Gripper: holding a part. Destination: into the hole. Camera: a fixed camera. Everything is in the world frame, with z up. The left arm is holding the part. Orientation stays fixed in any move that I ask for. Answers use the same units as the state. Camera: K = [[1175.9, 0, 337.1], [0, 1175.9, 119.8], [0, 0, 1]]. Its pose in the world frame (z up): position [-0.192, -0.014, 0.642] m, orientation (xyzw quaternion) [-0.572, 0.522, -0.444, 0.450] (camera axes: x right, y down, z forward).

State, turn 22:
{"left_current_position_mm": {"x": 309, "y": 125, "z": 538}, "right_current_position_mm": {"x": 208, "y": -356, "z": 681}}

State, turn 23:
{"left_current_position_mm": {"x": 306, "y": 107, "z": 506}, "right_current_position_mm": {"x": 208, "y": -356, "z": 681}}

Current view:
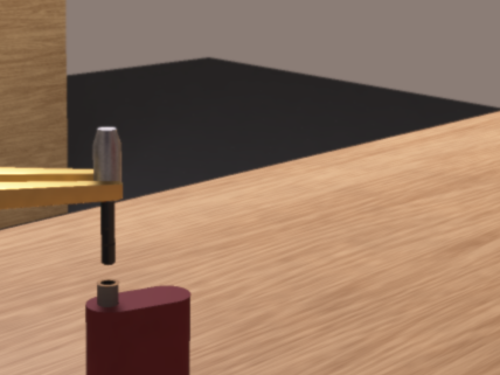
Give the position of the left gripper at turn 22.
{"x": 309, "y": 125, "z": 538}
